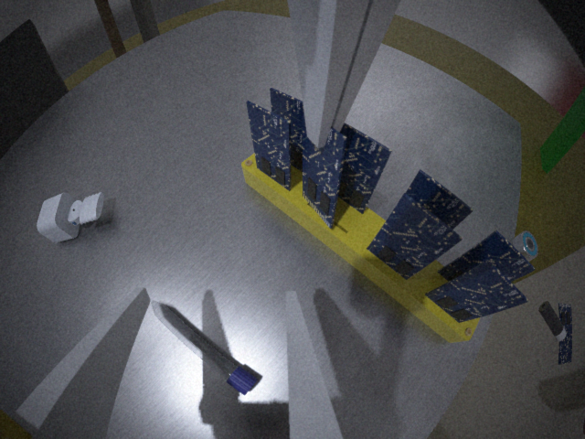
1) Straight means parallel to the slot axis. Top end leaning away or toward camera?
away

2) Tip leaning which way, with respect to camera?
Toward the camera.

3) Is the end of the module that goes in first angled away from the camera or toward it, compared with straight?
toward

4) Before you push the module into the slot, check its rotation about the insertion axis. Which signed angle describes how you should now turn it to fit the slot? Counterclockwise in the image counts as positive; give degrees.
+18.0°

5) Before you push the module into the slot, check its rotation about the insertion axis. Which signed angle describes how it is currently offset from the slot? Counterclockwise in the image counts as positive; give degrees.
-18.0°

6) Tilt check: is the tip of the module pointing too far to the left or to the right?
right

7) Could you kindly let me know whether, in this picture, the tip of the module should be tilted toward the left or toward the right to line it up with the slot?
The tip should be tilted toward the left.

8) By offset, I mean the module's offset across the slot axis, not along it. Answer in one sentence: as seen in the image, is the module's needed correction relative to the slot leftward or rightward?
Its needed correction is rightward.

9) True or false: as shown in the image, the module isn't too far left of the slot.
False

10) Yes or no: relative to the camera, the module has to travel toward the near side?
Yes

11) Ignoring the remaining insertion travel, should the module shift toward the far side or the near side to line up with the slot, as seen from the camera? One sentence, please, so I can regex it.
It should shift toward the near side.
